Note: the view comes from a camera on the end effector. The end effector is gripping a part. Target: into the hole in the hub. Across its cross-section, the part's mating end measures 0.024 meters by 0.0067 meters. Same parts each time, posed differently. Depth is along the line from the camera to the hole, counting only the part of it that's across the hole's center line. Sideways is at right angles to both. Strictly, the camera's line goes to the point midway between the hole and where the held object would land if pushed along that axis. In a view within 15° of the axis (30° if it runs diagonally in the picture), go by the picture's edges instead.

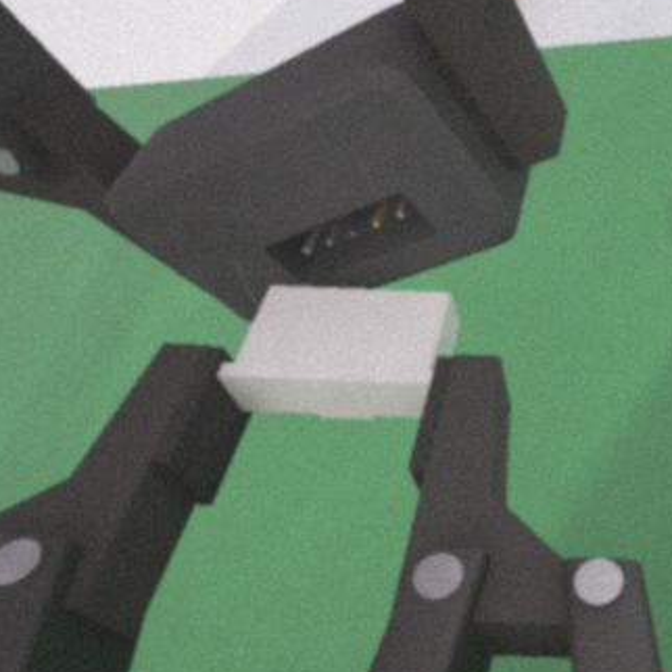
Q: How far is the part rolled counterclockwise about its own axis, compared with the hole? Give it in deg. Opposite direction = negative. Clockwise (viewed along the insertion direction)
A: -26
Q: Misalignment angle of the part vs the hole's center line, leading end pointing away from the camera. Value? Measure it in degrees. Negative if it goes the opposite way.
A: 1
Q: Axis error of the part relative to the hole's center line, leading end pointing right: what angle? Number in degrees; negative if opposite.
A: -1
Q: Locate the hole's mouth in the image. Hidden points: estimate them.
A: [349, 241]

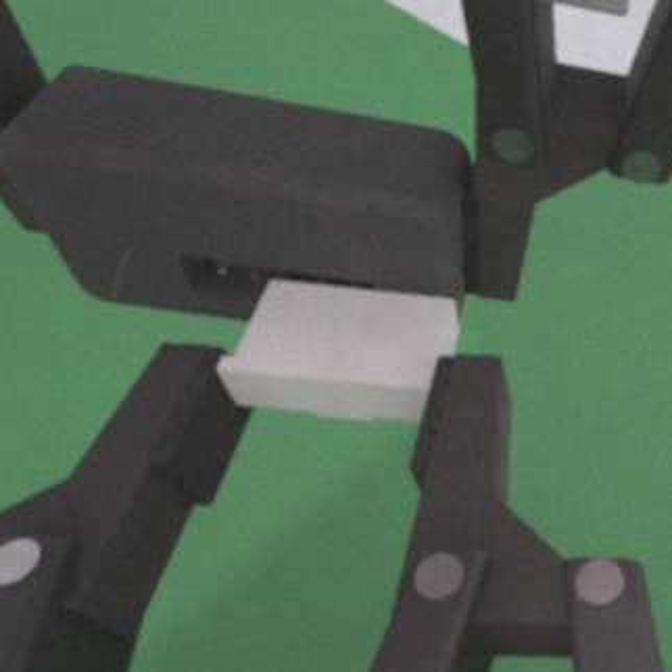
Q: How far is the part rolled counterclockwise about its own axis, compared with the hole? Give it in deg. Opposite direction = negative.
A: 3
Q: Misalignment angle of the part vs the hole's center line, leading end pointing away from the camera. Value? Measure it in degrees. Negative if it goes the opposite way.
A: 0
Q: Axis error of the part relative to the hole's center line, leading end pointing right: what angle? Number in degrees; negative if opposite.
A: 0
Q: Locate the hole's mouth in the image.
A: [283, 289]

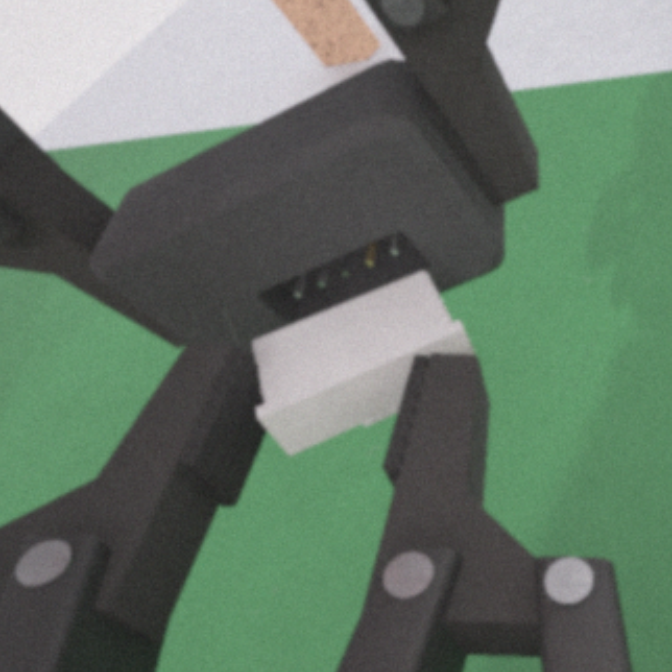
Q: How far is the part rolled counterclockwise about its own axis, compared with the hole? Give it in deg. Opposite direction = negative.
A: -15
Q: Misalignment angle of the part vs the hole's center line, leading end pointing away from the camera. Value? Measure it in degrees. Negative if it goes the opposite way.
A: 14
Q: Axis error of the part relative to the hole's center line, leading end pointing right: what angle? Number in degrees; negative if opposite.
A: -16
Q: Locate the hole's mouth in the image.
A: [344, 281]

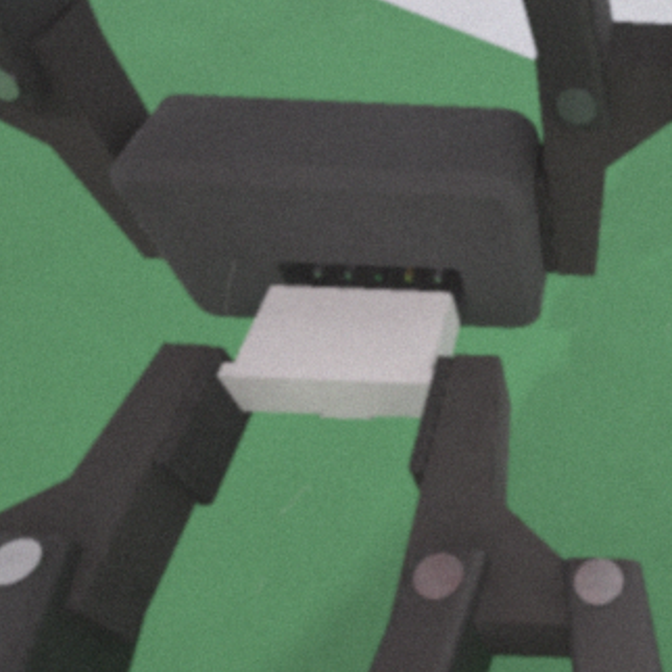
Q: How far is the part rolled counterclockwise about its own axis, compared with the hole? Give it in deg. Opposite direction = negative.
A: 0
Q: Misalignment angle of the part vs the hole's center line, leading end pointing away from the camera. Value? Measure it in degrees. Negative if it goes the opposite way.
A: 0
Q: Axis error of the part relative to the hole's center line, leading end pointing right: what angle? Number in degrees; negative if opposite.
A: 0
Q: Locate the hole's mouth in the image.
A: [375, 285]

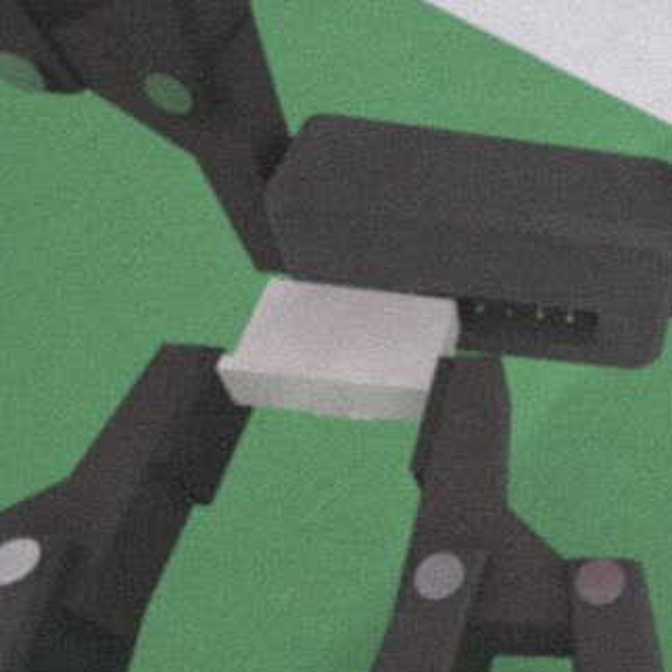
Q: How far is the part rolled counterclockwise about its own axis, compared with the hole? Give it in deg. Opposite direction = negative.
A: 0
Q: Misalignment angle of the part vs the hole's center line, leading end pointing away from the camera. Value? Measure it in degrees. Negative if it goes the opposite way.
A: 0
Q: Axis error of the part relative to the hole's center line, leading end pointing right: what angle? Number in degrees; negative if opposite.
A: 0
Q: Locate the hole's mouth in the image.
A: [507, 320]

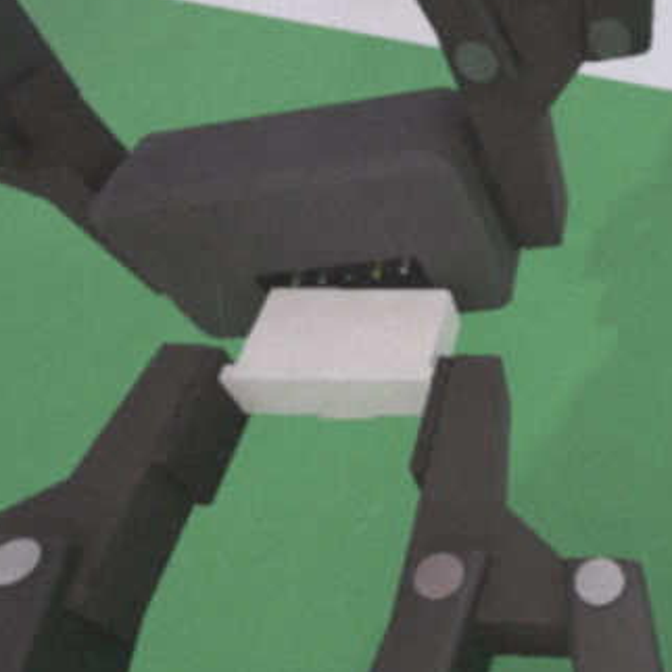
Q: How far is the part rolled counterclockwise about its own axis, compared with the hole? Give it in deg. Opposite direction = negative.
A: -9
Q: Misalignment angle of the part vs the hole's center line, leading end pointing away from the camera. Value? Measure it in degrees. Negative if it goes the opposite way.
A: 0
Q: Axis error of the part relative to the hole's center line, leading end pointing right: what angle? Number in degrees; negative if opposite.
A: 0
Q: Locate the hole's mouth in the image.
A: [345, 285]

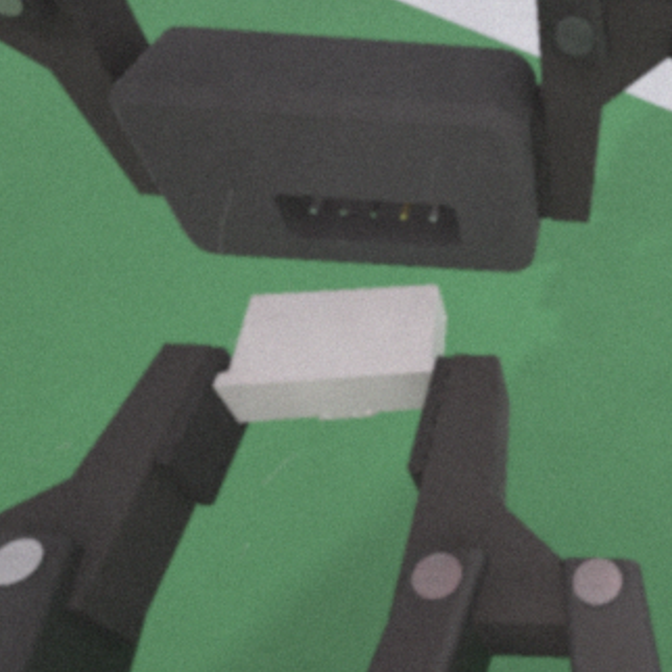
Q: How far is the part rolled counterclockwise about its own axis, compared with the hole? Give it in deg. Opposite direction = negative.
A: 1
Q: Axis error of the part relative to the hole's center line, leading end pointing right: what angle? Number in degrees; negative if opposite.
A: -7
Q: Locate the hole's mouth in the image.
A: [370, 221]

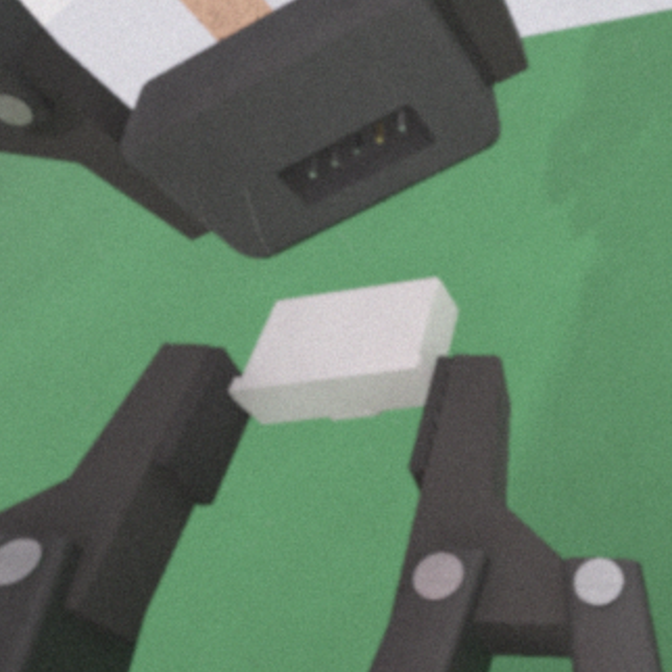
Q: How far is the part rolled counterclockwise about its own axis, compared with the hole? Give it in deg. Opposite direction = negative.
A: -9
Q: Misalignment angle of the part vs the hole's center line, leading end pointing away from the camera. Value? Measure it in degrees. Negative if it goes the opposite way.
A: -6
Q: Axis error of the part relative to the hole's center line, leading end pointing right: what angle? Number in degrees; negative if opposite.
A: 14
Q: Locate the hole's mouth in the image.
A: [357, 157]
